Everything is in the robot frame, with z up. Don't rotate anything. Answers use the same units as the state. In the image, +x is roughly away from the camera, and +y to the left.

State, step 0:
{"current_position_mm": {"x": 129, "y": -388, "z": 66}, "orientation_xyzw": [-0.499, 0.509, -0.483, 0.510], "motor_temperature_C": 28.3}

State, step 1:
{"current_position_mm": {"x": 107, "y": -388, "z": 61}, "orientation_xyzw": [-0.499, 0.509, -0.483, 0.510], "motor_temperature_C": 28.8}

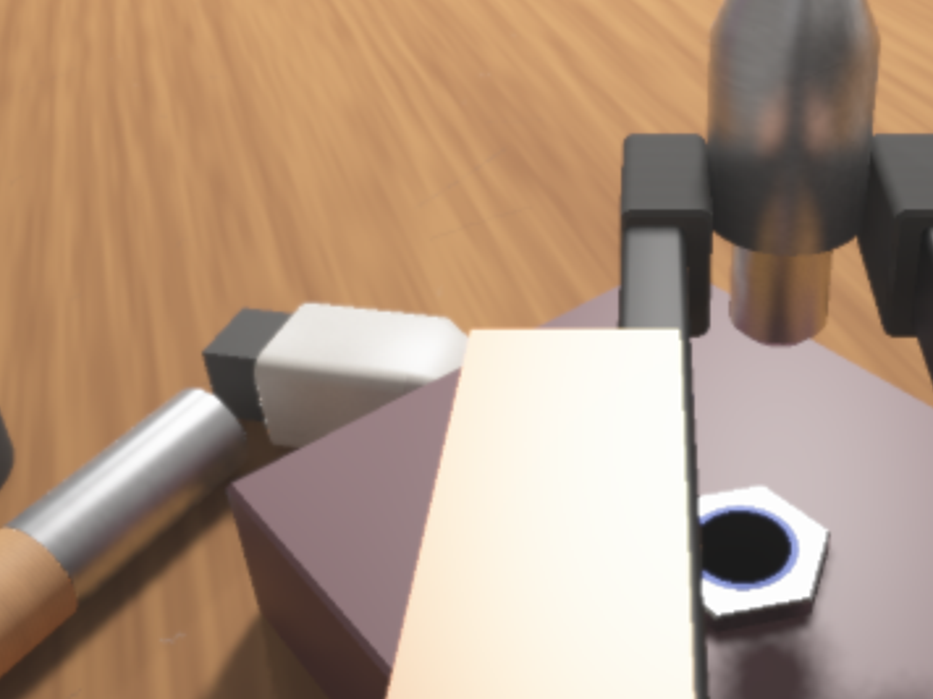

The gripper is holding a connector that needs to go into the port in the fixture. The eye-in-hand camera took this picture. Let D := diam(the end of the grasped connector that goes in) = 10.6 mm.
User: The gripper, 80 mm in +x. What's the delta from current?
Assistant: {"x": 80, "y": 0, "z": 0}

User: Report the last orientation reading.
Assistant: [-0.499, 0.509, -0.483, 0.510]

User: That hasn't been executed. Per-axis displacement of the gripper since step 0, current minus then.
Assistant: {"x": -22, "y": 0, "z": -5}

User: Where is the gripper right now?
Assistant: {"x": 107, "y": -388, "z": 61}
